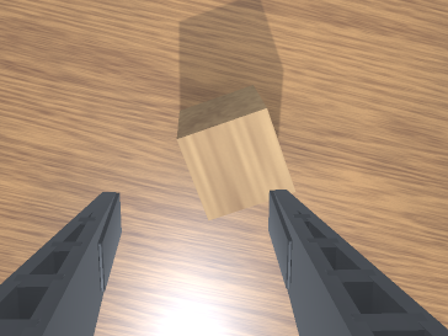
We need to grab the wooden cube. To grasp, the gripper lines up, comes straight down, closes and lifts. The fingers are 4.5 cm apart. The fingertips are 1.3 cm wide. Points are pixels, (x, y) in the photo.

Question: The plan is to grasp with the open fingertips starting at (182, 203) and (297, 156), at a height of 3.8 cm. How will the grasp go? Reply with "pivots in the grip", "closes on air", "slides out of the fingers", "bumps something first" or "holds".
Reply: closes on air
